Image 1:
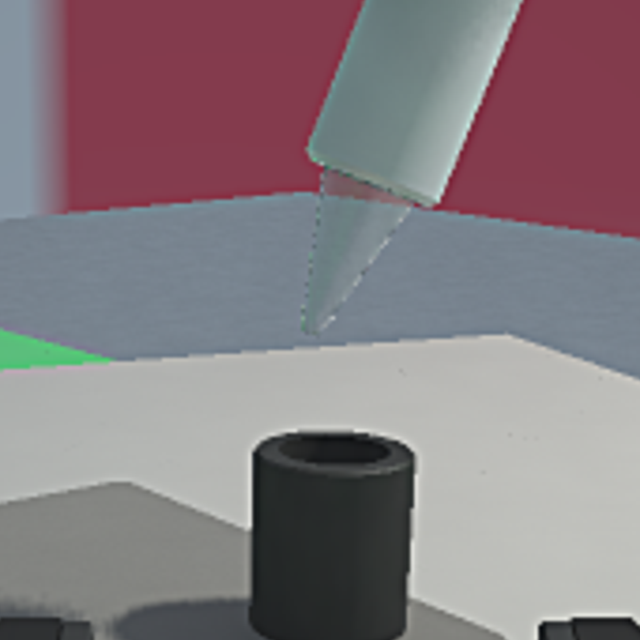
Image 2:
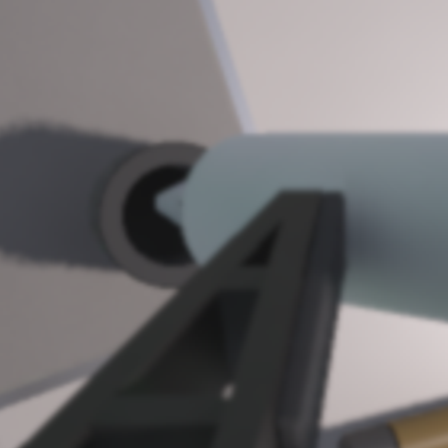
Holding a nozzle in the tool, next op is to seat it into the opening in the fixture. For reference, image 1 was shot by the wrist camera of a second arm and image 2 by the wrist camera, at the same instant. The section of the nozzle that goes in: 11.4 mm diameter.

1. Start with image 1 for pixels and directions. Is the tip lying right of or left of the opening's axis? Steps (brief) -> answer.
Tip at [309, 332], opening at [334, 450]
Gap along the axis ≈ 14.0 mm
Pushed straight in, it lands at [305, 447]
Its miss has a component of 29.1 px left
Scale that way ≈ 8.28 px/mm
Offset = 29.1 / 8.28 = 3.5 mm
Answer: left
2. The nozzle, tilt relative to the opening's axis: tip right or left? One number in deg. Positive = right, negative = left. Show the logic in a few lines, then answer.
Tip at [309, 332]
30 mm back along its center line: [407, 88]
If it were straight, that would be at [318, 69]
The difference has a component of 90.6 px right
At about 8.82 px/mm, that's 90.6 / 8.82 = 10.3 mm
Its back end leans asin(10.3 / 30) = 20° that way, so its tip points left
Answer: -20
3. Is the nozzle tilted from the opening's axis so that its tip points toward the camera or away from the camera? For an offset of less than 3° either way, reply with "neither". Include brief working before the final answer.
If it were straight, the nozzle would be seen about 79° from end-on
It's seen about 86° from end-on
Its back end leans 86 - 79 = 7° away from the camera, so its tip points toward the camera
Answer: toward
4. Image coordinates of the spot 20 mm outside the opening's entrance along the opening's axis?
[341, 284]
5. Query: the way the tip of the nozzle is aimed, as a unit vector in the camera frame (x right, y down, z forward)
[-0.37, 0.91, 0.21]
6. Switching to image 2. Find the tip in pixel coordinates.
[164, 202]
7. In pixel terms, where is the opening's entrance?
[175, 215]
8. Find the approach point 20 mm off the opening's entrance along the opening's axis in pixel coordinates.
[196, 221]
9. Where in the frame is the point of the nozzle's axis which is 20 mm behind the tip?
[254, 209]
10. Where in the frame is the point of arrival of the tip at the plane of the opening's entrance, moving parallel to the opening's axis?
[152, 199]
